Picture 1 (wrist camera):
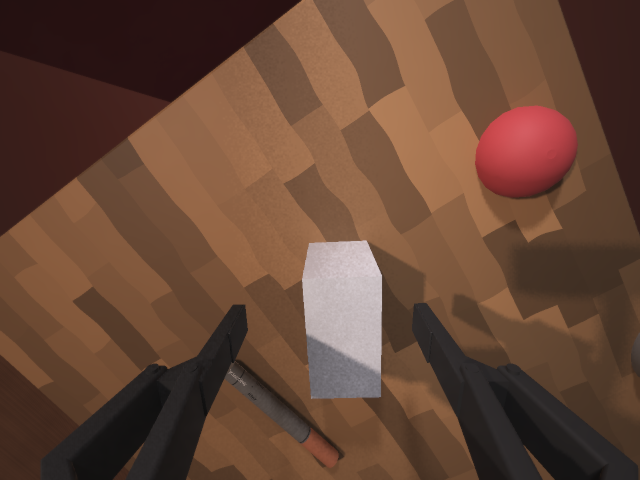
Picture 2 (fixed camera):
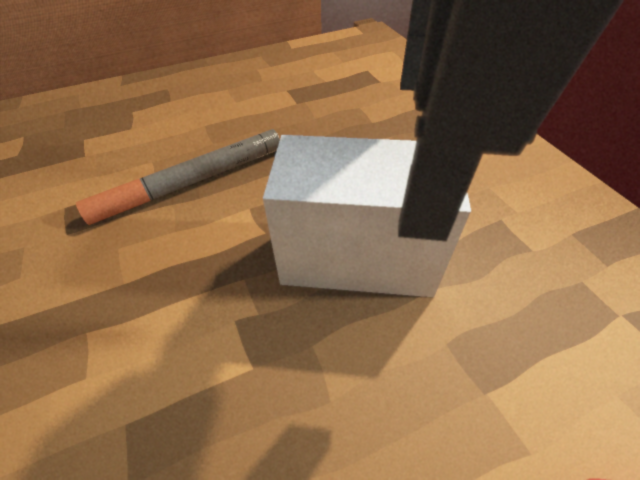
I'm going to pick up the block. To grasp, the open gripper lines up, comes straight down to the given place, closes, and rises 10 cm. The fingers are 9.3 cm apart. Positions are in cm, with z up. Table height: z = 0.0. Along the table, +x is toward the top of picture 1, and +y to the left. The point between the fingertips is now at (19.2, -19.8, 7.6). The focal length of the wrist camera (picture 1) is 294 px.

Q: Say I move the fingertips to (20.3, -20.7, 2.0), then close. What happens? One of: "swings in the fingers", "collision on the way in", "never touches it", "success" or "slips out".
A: success

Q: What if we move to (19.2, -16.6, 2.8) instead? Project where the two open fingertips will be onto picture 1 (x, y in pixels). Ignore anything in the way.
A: (219, 281) and (349, 280)

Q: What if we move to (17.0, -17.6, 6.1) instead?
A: (220, 335) and (367, 335)

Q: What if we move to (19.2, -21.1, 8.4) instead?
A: (267, 327) and (442, 326)
